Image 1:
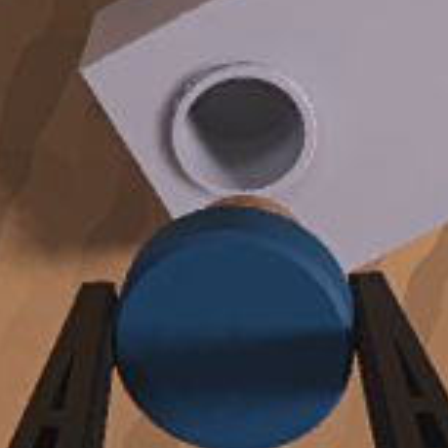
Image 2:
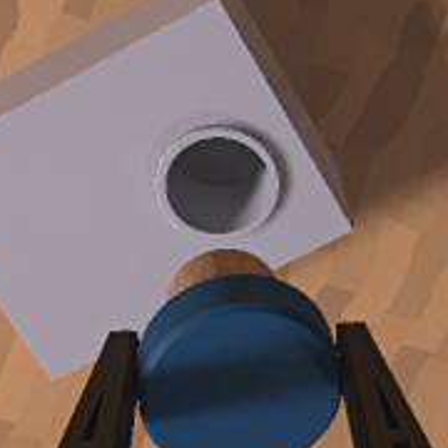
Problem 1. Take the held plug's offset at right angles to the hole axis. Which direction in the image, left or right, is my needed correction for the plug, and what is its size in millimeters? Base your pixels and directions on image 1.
Right, 1 mm
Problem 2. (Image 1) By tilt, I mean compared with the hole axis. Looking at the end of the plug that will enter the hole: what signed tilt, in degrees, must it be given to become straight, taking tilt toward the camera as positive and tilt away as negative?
3°
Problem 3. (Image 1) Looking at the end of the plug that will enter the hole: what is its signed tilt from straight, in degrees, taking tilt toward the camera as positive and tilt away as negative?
-3°
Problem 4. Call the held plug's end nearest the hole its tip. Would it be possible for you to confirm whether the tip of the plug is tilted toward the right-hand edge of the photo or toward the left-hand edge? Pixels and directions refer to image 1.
It is tilted toward the right-hand edge.
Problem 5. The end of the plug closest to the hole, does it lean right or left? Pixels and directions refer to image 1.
It leans right.
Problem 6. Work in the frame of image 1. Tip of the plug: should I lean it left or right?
Left.
